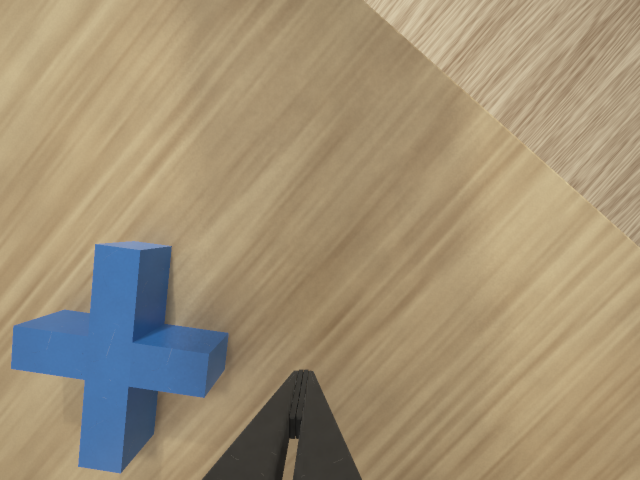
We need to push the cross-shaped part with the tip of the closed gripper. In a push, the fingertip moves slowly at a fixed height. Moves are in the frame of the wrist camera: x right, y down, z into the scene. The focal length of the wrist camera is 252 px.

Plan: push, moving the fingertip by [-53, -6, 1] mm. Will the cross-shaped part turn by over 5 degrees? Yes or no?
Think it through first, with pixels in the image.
The push goes from [303, 377] to [174, 360].
In the image, it goes mostly left.
The center of mass is at [127, 349]. Projected to the push's height, it's at [118, 355].
The push's line passes through the center of mass.
Pushing left, through the center of mass, slides it with almost no turn.
Answer: No

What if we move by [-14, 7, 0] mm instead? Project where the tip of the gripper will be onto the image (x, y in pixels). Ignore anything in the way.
[269, 394]

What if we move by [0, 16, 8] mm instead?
[305, 403]

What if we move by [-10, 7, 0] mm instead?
[279, 394]
